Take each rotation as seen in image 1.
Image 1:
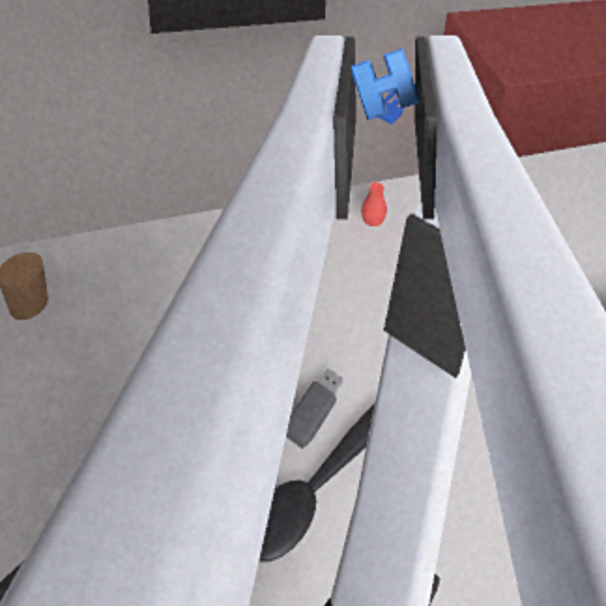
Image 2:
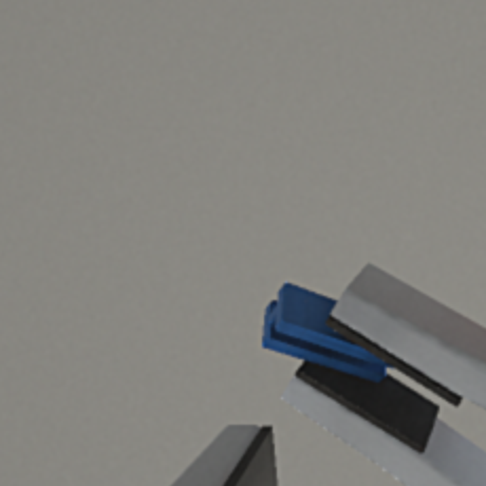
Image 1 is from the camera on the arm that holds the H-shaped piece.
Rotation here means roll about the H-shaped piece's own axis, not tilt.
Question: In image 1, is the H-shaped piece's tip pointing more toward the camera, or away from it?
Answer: away
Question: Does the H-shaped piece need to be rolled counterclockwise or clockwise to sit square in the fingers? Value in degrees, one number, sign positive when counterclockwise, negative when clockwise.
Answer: -18.9
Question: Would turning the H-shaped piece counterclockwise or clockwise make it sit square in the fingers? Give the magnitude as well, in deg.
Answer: 18.9° clockwise
